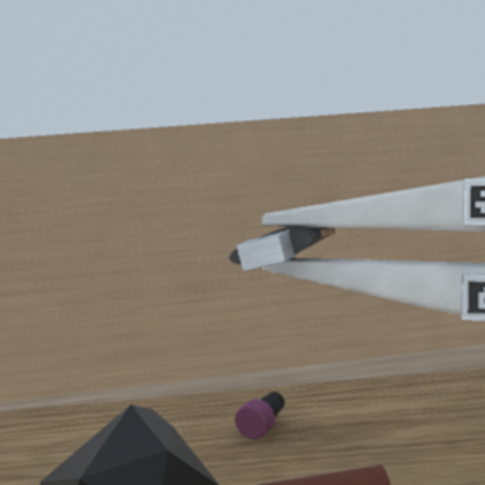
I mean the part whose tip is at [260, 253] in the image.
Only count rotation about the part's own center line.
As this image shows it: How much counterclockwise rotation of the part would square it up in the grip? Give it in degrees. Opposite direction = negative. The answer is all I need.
-15.0
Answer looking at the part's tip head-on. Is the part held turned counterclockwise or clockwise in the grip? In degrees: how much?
counterclockwise, 15.0 degrees
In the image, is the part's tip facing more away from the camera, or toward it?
toward
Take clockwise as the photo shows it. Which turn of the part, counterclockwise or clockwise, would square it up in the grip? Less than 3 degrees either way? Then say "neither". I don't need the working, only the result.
clockwise
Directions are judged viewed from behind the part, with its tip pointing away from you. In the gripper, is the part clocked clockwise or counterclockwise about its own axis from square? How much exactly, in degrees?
clockwise, 15.0 degrees
